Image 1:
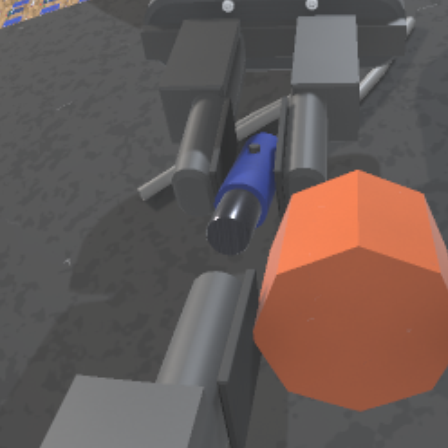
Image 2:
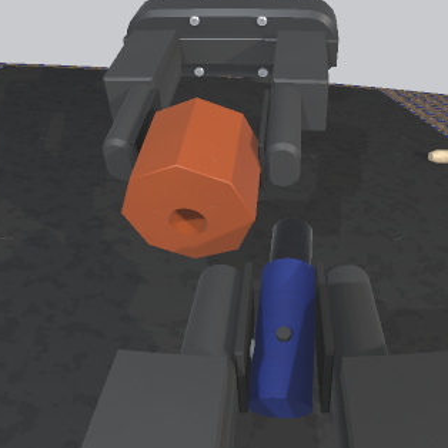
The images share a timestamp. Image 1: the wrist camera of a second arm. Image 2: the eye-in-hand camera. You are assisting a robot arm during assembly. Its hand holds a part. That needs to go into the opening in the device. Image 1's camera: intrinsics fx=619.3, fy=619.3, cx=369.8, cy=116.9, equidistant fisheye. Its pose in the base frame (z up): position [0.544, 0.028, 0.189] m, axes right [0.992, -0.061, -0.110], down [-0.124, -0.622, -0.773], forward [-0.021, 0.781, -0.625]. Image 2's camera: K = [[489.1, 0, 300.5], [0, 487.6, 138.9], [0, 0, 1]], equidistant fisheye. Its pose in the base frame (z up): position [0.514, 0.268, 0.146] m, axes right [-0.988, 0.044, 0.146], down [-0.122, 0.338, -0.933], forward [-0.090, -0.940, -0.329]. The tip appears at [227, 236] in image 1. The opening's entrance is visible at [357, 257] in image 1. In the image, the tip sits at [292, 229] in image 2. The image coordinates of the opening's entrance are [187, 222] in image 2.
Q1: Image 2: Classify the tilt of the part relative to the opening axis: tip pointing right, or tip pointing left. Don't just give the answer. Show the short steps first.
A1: Tip at [292, 229]
50 mm back along its center line: [281, 378]
If it were straight, that would be at [289, 377]
The difference has a component of 7.4 px left
At about 3.98 px/mm, that's 7.4 / 3.98 = 1.9 mm
Its back end leans asin(1.9 / 50) = 2° that way, so its tip points right
=> right

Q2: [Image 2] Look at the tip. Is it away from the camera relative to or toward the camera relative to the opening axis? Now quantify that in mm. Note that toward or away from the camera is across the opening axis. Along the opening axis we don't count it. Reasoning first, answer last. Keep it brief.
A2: Image 2: tip at [292, 229], opening at [187, 222]
Image 1: tip at [227, 236], opening at [357, 257]
Let g be the gap along the axis, d the offset away from image 2's camera, and s the offset to the right in image 2
s ≈ 33.7 mm
In image 2 it looks -4.8 mm out along the axis: 0.77 g + 0.64 d - 0.09 s = -4.8
In image 1 it looks 5.1 mm out along the axis: 0.54 g - 0.83 d - 0.12 s = 5.1
Solving: g = 4.5 mm, d = -8.1 mm
=> toward, 8.1 mm
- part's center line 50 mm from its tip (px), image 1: [260, 163]
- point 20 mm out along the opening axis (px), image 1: [357, 220]
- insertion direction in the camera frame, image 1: [0.02, 0.33, -0.94]
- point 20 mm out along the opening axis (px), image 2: [177, 271]
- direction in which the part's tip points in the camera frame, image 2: [0.05, -0.63, 0.77]
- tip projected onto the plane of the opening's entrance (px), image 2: [293, 219]
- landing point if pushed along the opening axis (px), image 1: [224, 245]

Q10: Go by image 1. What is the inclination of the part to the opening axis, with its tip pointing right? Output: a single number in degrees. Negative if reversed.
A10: -2

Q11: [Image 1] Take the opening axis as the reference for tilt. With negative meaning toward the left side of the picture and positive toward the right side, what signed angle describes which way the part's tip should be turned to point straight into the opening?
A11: +2°
